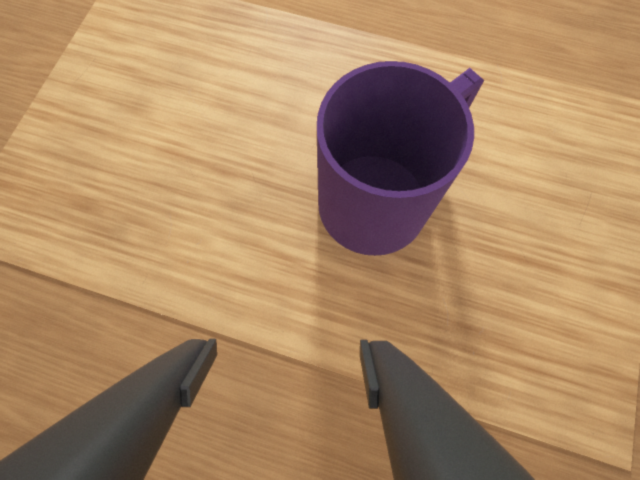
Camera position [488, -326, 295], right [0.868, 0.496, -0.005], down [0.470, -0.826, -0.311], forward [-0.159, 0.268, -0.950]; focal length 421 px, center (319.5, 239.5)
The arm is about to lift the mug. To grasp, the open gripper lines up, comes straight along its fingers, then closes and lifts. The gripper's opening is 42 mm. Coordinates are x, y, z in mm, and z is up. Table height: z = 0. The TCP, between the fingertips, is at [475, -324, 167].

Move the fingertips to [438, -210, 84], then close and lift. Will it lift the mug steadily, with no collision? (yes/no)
yes

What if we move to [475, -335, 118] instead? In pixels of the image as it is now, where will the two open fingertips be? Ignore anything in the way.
[230, 381] and [335, 381]

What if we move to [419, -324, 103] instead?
[148, 294] and [240, 294]
